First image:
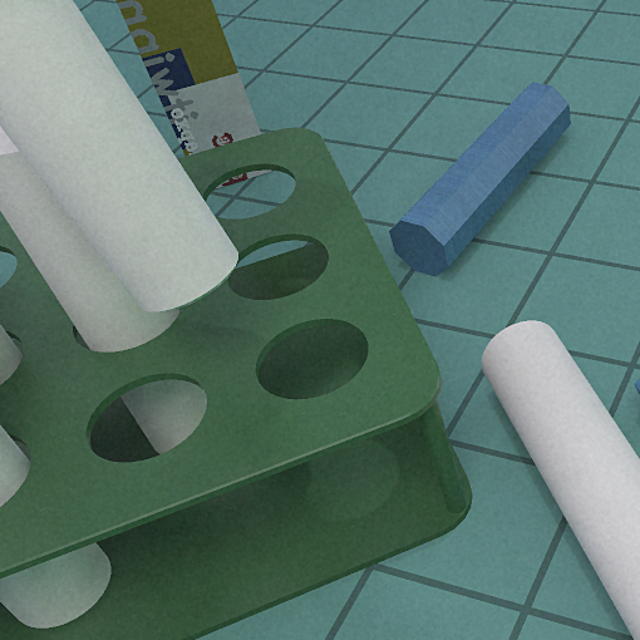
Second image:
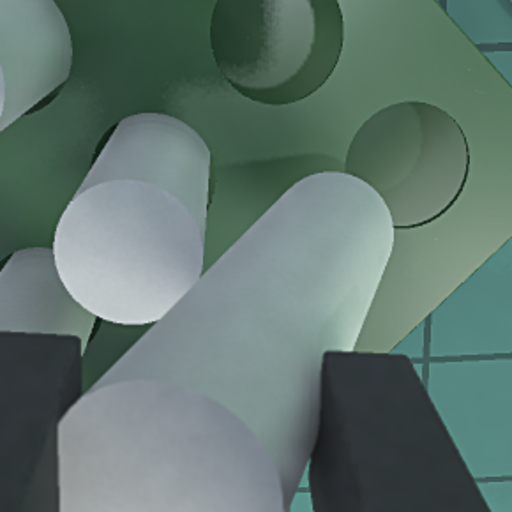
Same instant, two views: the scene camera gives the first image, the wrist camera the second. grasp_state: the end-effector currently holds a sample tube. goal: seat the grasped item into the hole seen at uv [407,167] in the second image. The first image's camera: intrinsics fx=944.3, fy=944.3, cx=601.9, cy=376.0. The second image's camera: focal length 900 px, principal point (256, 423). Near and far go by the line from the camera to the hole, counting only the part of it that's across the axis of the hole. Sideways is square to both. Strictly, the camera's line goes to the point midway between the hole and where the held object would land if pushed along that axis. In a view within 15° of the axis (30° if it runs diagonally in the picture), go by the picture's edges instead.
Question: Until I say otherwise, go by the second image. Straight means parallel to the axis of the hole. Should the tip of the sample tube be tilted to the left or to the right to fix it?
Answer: The tip should be tilted to the left.
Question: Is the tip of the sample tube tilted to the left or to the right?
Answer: The tip is tilted to the right.
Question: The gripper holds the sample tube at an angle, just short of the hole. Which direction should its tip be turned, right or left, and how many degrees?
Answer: Left, 12 degrees
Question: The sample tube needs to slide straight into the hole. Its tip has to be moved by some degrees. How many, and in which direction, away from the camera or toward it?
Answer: 10 degrees, toward the camera.
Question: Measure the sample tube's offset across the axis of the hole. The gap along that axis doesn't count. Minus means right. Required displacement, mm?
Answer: -18.4 mm
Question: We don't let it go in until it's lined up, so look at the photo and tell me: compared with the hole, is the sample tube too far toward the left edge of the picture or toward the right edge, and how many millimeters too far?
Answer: Toward the left edge, 18.4 mm
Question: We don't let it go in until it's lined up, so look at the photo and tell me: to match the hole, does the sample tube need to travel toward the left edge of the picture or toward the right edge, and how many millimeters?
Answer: Toward the right edge, 18.4 mm
